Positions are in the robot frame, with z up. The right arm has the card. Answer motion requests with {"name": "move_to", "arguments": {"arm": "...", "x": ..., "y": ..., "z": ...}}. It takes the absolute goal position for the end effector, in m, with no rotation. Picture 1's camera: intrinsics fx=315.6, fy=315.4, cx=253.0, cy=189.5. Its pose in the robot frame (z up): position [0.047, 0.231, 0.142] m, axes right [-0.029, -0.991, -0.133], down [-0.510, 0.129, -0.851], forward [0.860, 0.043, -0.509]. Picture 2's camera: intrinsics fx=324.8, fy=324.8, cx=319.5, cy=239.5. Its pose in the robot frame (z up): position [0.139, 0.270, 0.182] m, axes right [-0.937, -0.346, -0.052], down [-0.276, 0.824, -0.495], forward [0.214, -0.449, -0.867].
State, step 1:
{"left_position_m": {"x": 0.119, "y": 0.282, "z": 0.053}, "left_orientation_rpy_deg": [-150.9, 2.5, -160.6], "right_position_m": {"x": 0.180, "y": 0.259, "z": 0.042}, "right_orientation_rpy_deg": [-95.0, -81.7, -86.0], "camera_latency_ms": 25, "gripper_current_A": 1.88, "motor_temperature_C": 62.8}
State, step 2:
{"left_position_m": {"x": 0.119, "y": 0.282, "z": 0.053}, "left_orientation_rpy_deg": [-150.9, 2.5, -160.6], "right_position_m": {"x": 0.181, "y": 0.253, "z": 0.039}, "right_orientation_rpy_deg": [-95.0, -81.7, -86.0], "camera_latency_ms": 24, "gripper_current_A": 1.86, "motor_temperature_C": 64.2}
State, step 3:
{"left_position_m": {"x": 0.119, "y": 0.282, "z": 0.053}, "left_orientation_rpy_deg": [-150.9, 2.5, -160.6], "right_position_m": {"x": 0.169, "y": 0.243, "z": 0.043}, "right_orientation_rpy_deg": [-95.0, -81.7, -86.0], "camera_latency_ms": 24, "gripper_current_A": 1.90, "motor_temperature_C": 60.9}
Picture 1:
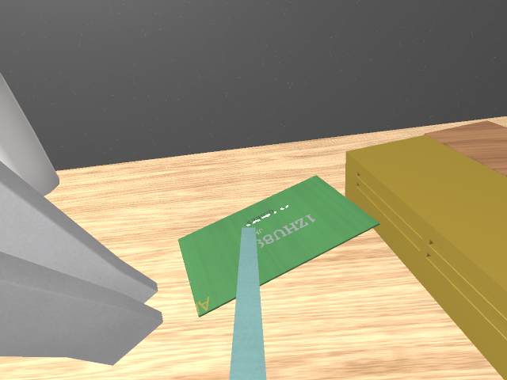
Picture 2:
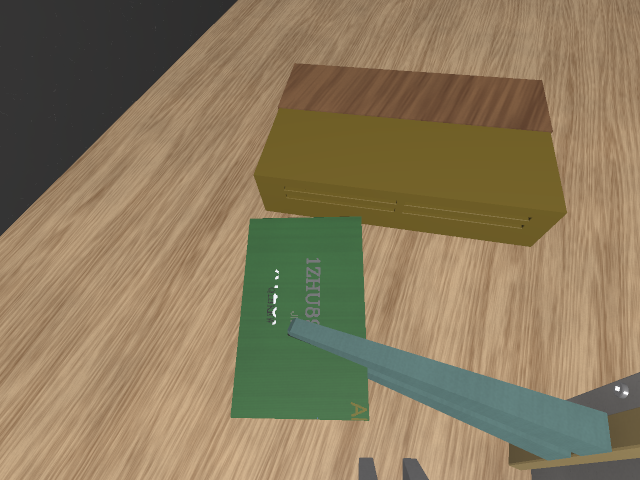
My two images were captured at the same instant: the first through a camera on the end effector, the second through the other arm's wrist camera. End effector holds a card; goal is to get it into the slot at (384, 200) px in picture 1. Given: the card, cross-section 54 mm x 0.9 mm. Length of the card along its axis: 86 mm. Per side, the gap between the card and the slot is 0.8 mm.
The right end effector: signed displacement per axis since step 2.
{"x": -0.012, "y": -0.010, "z": 0.004}
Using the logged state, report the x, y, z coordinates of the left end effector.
{"x": 0.119, "y": 0.282, "z": 0.053}
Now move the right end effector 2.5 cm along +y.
{"name": "move_to", "arguments": {"arm": "right", "x": 0.169, "y": 0.268, "z": 0.043}}
